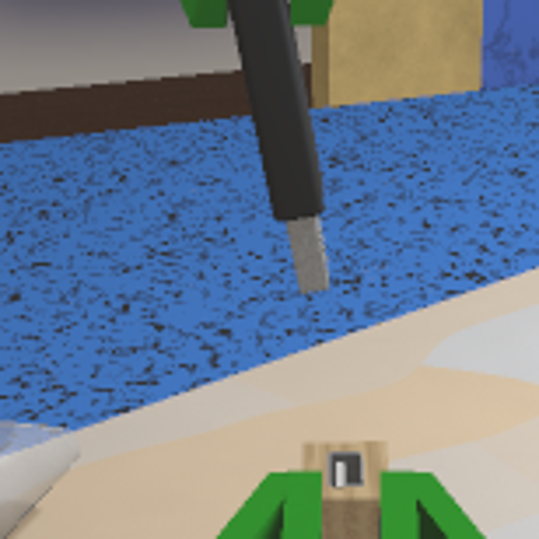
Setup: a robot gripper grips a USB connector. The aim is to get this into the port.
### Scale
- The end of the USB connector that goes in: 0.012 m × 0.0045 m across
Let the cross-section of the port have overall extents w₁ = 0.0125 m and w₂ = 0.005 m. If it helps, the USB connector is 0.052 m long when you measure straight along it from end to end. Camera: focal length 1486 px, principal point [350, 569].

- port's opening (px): [345, 469]
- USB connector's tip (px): [314, 278]
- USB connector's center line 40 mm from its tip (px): [261, 13]
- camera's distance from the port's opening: 24.9 cm
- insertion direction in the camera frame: [0.01, 0.87, 0.49]
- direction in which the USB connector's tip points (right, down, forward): [0.17, 0.83, 0.53]
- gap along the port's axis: 33.5 mm
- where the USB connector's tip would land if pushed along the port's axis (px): [318, 473]

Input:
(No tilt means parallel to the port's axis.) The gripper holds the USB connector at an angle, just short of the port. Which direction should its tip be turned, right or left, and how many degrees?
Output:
Left, 10 degrees

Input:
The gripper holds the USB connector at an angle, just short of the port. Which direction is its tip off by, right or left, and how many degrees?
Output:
Right, 10 degrees

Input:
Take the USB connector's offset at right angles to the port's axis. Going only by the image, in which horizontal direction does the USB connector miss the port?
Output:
Leftward

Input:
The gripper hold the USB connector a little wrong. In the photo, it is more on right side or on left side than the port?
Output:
Left side

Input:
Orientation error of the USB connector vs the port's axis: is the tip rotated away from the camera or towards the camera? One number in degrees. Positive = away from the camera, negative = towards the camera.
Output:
+3
